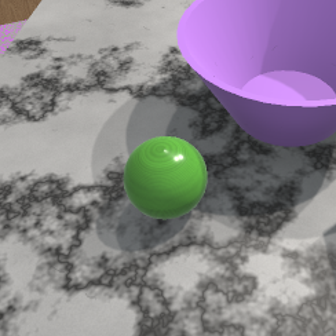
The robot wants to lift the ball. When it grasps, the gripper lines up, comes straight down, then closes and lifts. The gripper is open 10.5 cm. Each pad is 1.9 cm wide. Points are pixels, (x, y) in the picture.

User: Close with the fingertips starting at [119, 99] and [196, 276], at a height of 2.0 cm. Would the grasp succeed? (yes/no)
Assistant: yes
